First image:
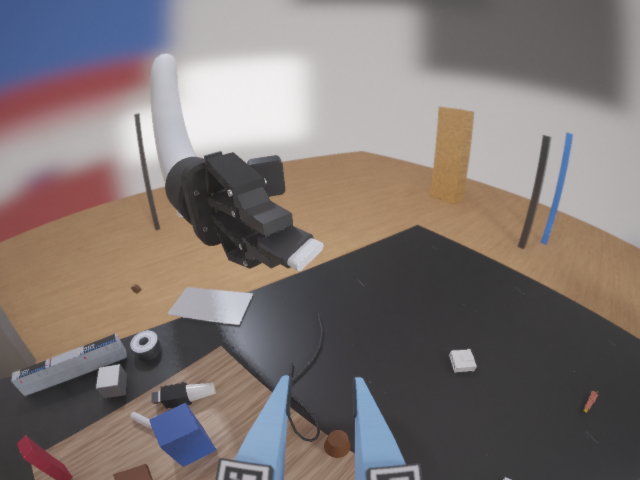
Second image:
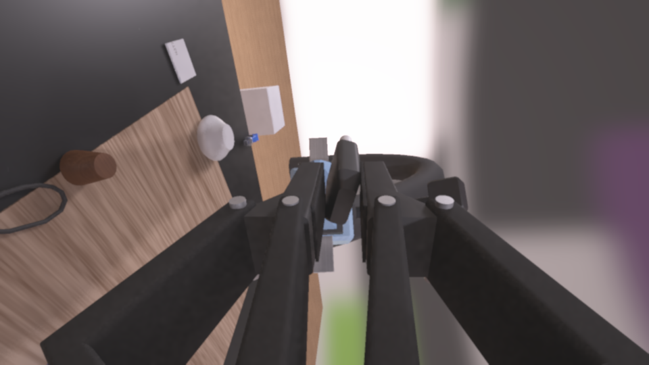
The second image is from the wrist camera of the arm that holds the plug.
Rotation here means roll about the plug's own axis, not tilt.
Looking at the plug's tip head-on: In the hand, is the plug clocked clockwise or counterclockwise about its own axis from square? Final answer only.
counterclockwise
